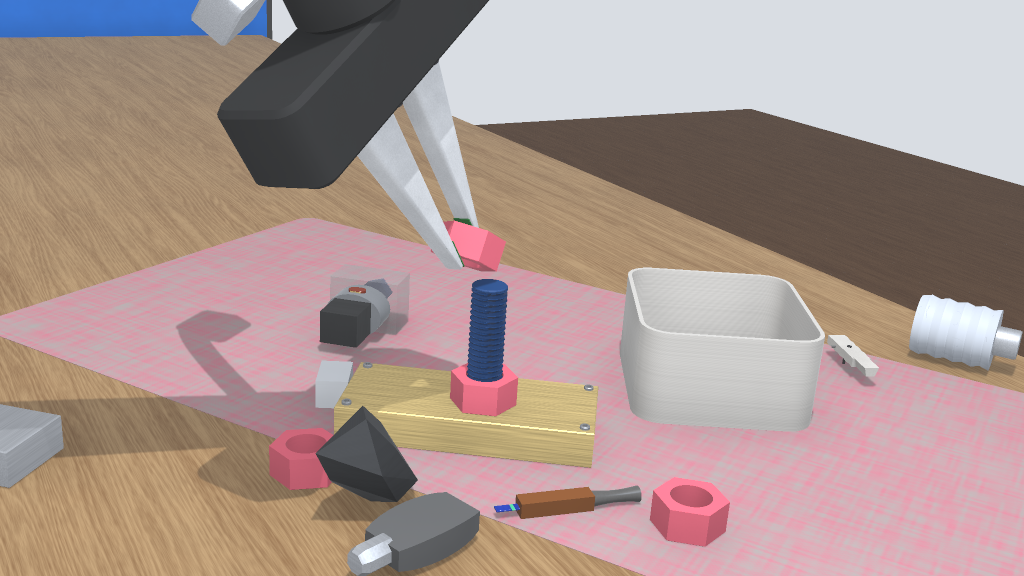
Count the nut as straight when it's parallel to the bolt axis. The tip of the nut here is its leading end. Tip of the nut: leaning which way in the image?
Left

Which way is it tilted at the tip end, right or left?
left

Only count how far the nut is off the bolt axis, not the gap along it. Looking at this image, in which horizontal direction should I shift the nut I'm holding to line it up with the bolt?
To the right.

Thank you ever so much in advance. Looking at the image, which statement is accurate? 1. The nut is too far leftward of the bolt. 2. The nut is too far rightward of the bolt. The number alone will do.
1

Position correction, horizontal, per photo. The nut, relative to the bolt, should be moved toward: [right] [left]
Right

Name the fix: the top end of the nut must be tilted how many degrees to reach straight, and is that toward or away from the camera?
27 degrees toward the camera

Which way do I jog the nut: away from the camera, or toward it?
toward

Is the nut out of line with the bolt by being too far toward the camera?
No
